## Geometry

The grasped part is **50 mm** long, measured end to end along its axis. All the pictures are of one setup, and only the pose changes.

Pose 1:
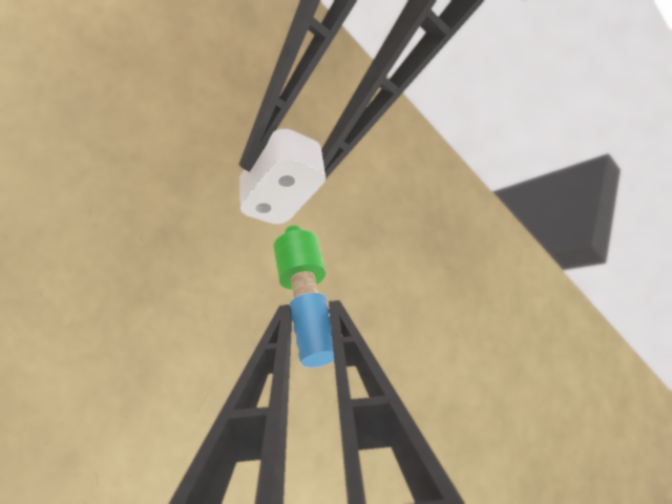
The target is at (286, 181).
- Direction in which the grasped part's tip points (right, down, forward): [-0.22, -0.80, 0.55]

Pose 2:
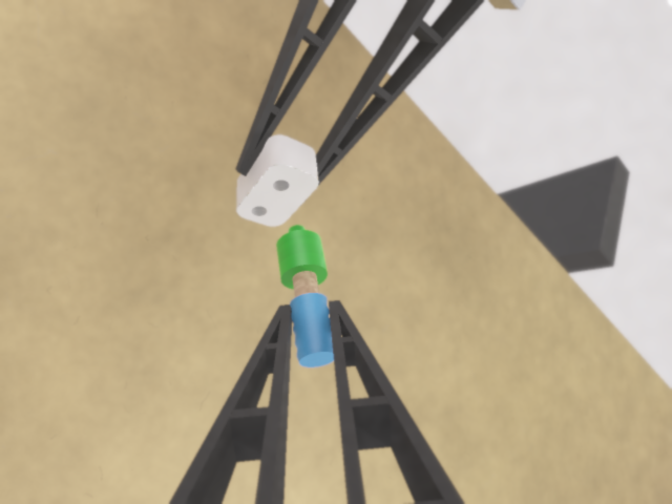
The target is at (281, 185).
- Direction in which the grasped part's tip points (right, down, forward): [-0.18, -0.81, 0.56]

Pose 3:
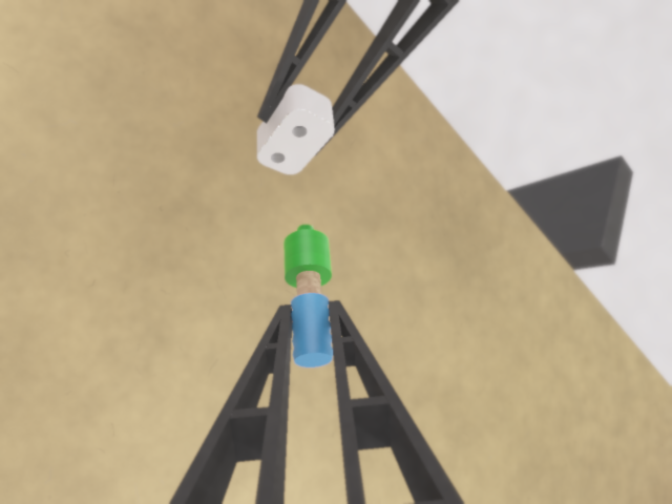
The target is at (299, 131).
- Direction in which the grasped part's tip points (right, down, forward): [-0.09, -0.82, 0.57]

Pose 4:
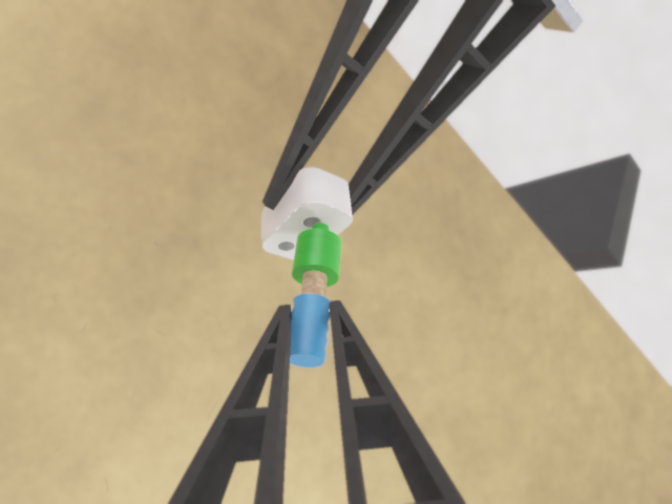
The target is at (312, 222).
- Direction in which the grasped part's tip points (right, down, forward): [0.07, -0.83, 0.55]

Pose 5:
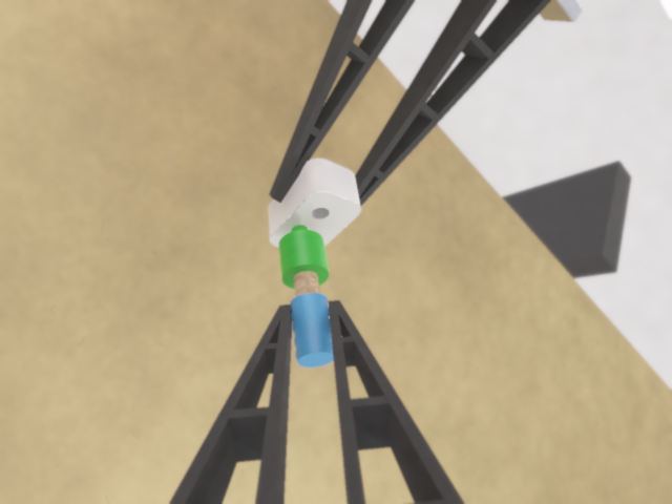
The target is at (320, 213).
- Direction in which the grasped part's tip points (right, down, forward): [-0.15, -0.81, 0.57]

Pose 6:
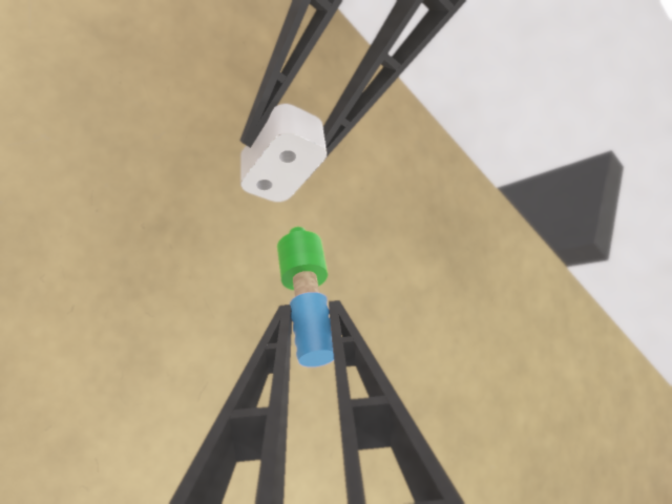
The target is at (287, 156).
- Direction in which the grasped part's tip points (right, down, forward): [-0.18, -0.79, 0.59]

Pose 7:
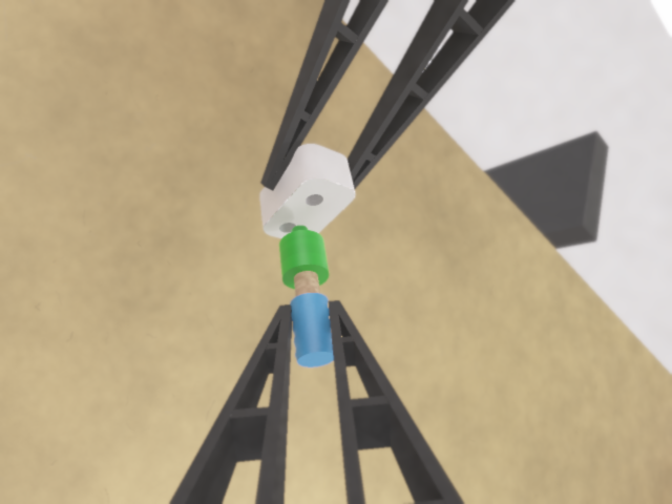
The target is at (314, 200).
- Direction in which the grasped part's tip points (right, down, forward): [-0.15, -0.80, 0.57]

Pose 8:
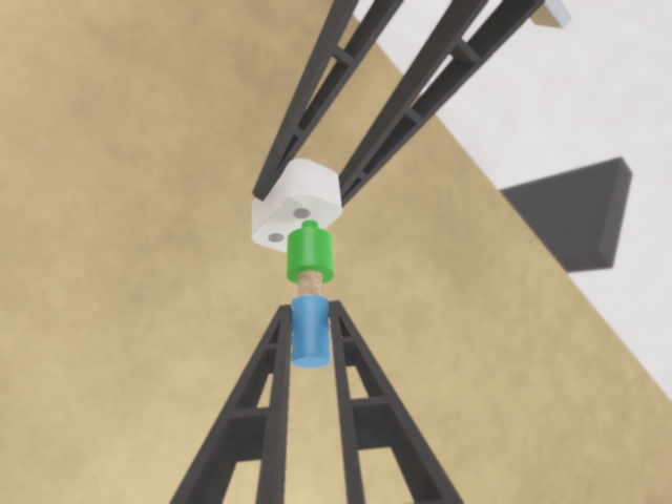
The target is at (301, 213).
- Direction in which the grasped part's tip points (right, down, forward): [-0.04, -0.87, 0.49]
